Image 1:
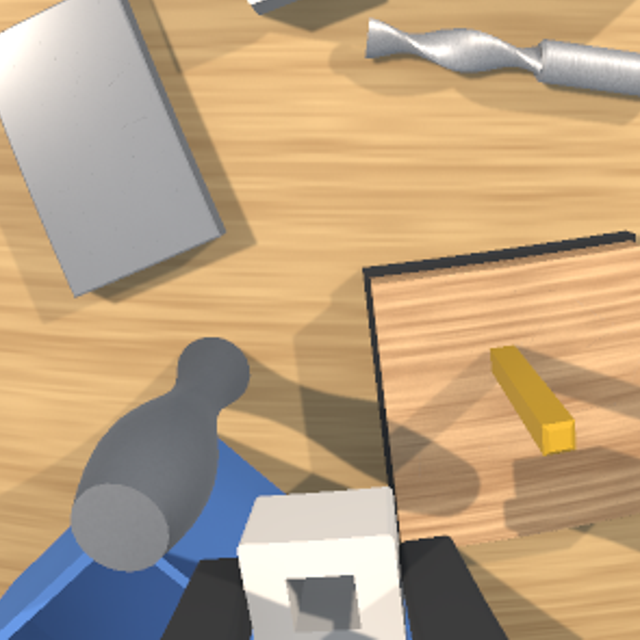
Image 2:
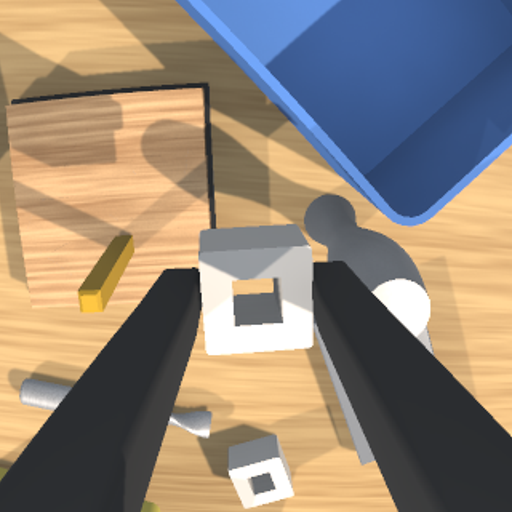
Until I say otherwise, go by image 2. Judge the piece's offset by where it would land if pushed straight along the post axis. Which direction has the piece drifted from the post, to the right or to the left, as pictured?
It has drifted to the right.
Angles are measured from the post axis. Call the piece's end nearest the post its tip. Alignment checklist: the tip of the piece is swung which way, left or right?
left
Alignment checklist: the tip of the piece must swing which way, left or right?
right
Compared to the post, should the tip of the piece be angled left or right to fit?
Right.
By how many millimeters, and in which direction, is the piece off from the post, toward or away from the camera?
24.6 mm toward the camera
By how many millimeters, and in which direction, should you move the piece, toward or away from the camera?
24.6 mm away from the camera
